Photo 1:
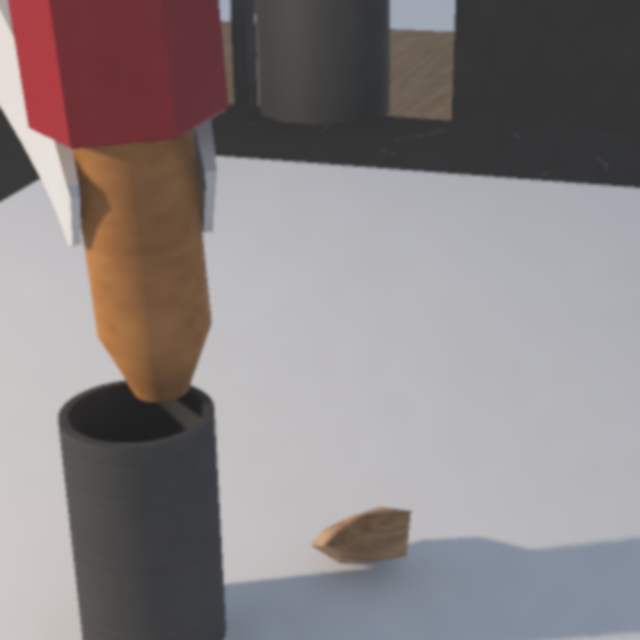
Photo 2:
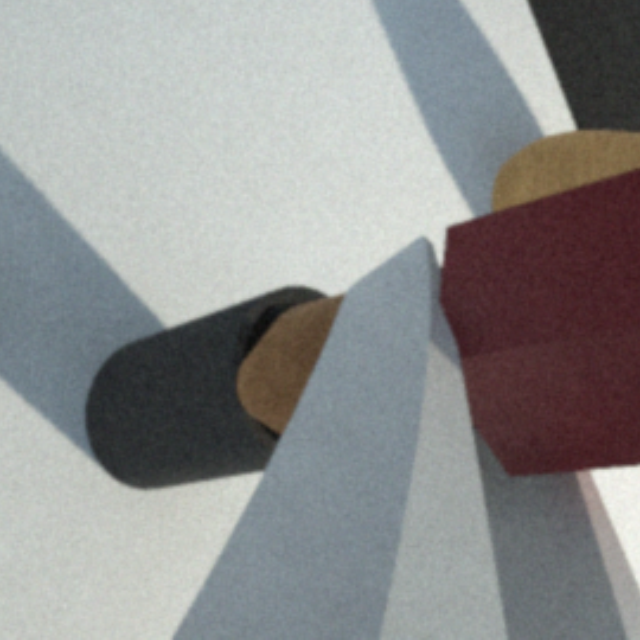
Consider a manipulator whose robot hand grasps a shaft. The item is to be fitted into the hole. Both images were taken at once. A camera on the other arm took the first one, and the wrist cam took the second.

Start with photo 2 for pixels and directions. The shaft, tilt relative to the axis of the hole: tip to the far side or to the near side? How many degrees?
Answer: 2° to the near side

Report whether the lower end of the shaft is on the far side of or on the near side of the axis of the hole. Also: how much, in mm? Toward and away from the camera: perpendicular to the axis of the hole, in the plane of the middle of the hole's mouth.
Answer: 11 mm to the near side

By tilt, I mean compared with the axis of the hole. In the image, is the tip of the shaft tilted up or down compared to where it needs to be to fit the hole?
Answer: up

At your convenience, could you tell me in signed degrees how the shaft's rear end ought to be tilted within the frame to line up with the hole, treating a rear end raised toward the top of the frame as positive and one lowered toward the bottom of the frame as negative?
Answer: +2°

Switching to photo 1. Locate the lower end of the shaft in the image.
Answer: (162, 389)

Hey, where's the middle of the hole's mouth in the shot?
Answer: (136, 411)

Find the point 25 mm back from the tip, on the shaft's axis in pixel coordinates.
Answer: (148, 282)

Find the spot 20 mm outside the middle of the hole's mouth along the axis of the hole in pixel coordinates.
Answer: (128, 324)

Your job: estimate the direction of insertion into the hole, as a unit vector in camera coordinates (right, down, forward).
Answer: [0.06, 0.87, 0.49]

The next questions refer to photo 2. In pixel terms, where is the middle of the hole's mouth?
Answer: (305, 370)

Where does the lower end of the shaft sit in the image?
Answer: (263, 384)

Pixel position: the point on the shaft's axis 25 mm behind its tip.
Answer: (355, 366)

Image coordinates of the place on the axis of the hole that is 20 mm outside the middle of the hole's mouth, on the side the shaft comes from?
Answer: (373, 352)

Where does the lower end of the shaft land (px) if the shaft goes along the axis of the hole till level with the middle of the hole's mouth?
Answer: (261, 385)

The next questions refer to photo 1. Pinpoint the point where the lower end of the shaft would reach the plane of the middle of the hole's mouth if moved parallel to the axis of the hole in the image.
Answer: (162, 391)

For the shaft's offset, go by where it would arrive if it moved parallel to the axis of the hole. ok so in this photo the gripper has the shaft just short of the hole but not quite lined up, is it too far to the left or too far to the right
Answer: too far to the right

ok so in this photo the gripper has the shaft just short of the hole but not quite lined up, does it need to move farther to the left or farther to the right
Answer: farther to the left
